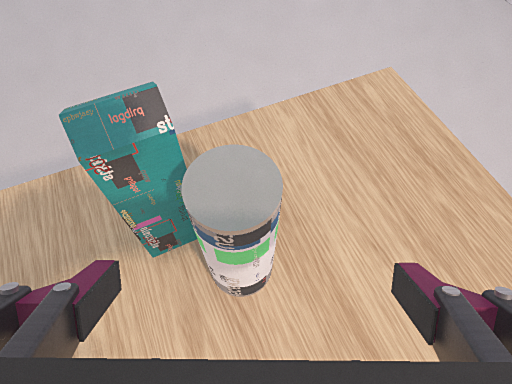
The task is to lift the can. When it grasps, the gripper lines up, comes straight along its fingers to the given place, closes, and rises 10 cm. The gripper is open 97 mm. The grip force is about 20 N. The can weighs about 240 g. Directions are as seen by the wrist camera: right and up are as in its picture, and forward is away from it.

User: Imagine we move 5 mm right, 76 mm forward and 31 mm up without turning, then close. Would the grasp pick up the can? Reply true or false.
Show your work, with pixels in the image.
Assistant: Open fingertips: (181, 189) and (349, 191)
Their height above the table: 116 mm
Way in: clear.
The fingers overlap it by 31 mm from their tips.
Width at the pads: 55 mm
Once gripped, the pads press on it about 10° from head-on.
Weight: about 240 g
Center of mass: (238, 235)
The pads can hold that.
Answer: true

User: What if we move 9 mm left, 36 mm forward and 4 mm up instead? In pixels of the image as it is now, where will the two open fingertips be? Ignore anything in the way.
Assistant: (132, 247) and (341, 249)

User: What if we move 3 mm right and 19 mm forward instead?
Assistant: (146, 263) and (381, 265)
